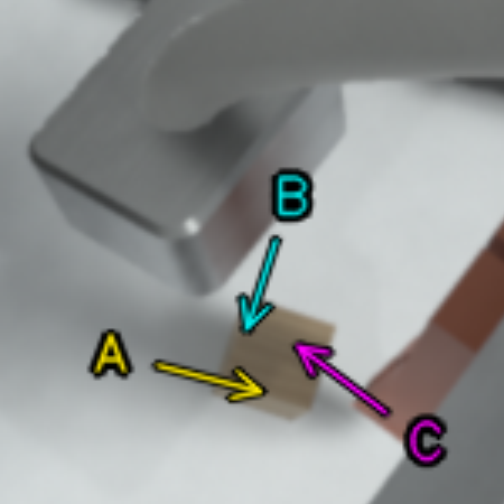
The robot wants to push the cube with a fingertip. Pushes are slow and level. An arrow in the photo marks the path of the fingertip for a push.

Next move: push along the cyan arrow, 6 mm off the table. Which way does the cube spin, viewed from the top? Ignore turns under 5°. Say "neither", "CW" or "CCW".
CCW
